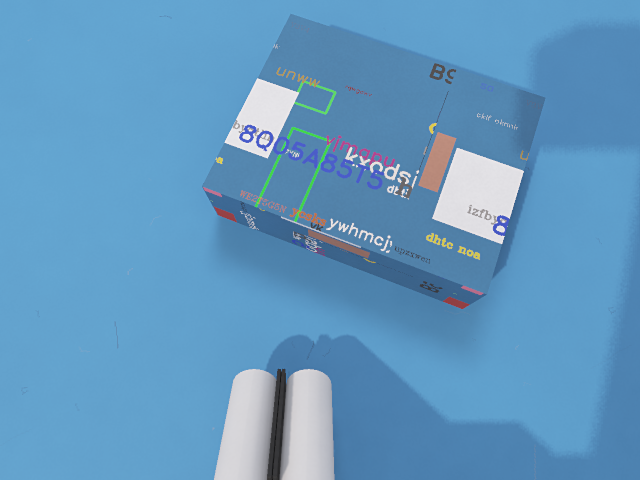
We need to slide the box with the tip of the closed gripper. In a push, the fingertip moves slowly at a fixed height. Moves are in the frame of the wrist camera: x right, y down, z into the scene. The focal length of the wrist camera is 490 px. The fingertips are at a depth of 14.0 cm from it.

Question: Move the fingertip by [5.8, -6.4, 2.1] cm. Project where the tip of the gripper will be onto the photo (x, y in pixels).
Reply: [465, 173]

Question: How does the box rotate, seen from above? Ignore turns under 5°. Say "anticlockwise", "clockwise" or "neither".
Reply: anticlockwise

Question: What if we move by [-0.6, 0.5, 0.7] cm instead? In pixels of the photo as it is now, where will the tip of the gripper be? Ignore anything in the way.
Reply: [265, 394]
